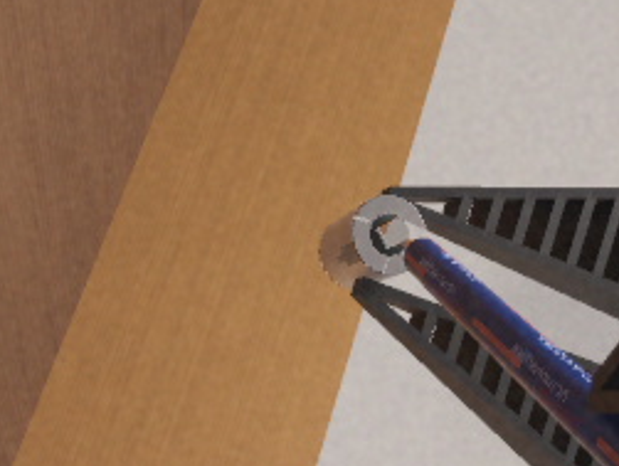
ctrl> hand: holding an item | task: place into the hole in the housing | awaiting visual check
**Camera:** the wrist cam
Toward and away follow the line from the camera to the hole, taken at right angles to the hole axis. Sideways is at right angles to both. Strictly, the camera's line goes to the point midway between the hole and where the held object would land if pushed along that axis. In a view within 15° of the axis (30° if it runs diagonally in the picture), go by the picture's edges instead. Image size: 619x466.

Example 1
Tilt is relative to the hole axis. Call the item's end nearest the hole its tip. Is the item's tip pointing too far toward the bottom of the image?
No
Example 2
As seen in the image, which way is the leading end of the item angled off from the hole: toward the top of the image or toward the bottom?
top
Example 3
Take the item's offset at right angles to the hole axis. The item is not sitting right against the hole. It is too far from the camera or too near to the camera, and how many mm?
Too near to the camera, by 4 mm.
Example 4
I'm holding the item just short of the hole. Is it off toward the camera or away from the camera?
It's off toward the camera.
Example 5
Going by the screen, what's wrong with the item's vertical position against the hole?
It's low
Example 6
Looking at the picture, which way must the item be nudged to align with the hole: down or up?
Up
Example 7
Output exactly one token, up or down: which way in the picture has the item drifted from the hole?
down
